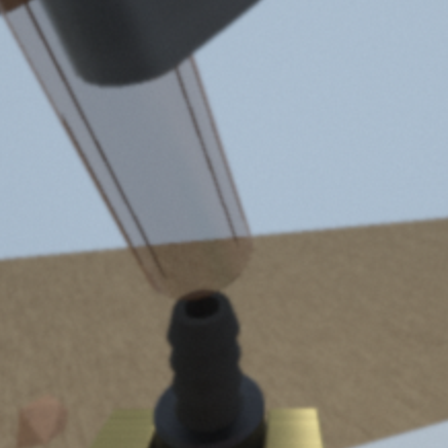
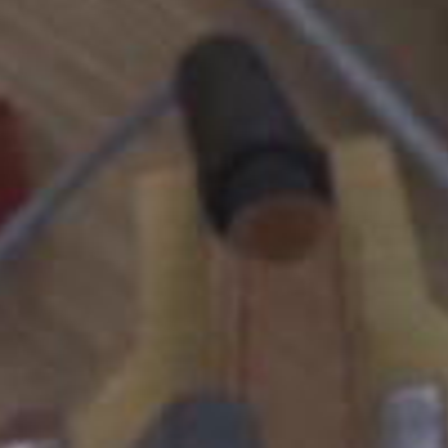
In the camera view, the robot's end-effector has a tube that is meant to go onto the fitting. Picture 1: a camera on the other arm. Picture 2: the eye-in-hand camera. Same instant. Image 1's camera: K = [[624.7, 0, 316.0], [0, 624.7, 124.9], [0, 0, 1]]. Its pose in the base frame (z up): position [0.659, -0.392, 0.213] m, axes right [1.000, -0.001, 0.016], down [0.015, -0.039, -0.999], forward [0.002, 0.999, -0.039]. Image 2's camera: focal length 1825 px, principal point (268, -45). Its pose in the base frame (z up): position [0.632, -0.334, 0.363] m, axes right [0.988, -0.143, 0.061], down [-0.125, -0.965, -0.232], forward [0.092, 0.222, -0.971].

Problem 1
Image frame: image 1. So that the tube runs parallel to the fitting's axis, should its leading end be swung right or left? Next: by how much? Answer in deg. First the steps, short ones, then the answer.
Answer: Leading end at (198, 252)
20 mm back along its center line: (141, 120)
If it were straight, that would be at (185, 79)
The difference has a component of 44.0 px left
At about 10.84 px/mm, that's 44.0 / 10.84 = 4.1 mm
Its tail end leans asin(4.1 / 20) = 12° that way, so its leading end points right
So: 12° left
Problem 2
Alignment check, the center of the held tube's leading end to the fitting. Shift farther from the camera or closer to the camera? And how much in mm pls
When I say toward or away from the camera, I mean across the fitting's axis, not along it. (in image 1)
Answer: 0.1 mm closer
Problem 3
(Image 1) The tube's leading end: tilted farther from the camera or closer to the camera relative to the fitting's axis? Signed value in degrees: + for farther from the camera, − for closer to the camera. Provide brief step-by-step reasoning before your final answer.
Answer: If it were straight, the tube would be seen about 59° from end-on
It's seen about 40° from end-on
Its tail end leans 59 - 40 = 19° closer to the camera, so its leading end points farther from the camera
So: +19
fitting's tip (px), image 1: (201, 306)
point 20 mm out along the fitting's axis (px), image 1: (189, 146)
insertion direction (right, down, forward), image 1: [0.00, 0.94, 0.35]
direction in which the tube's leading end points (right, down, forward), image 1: [0.13, 0.73, 0.67]
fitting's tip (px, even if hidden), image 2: (283, 230)
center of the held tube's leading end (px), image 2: (291, 247)
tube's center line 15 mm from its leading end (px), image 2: (293, 356)
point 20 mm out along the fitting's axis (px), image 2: (306, 286)
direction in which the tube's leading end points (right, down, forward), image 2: [0.00, -0.46, 0.89]
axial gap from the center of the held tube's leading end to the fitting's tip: 7.2 mm
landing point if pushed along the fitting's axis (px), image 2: (283, 229)
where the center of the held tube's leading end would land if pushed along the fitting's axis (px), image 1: (202, 306)
